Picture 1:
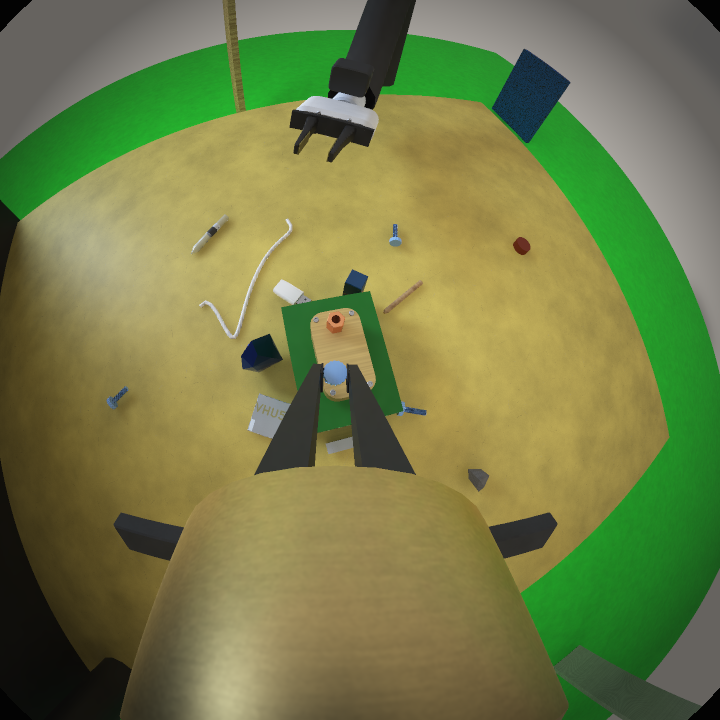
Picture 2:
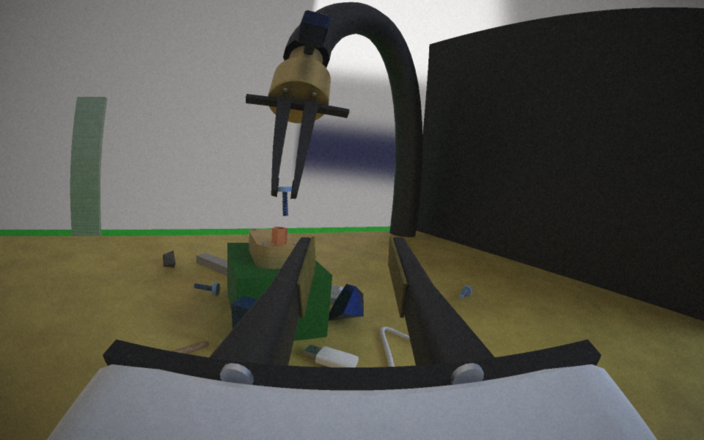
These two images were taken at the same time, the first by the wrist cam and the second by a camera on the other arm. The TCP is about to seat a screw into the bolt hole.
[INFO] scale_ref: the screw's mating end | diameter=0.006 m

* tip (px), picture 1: [328, 379]
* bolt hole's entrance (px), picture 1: [336, 319]
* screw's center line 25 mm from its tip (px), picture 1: [334, 373]
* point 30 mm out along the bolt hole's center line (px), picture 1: [339, 301]
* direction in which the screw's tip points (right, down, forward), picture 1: [-0.24, 0.21, 0.95]
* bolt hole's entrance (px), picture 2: [279, 228]
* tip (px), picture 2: [285, 215]
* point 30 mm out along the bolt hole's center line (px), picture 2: [282, 193]
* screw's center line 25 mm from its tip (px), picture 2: [284, 190]
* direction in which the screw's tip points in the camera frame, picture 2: [0.01, 0.99, 0.14]
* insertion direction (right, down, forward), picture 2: [-0.10, 0.98, 0.16]
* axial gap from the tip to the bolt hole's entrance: 3.6 mm
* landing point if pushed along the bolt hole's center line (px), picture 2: [285, 219]
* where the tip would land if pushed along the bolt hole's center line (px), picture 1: [328, 380]
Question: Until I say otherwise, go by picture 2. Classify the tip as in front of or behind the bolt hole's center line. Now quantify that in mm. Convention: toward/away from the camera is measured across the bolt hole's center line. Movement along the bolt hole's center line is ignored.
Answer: behind, 44.9 mm
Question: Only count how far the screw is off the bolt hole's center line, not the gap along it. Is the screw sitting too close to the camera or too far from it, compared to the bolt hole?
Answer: Too far
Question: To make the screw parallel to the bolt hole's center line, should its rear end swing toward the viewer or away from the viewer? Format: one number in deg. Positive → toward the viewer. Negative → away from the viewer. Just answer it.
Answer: +2
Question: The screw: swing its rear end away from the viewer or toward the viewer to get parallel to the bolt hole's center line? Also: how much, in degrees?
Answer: toward, 2°
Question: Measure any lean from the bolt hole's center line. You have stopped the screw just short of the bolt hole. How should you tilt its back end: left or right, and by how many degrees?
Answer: Right, 6°
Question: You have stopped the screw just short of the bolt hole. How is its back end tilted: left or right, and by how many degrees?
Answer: Left, 6°
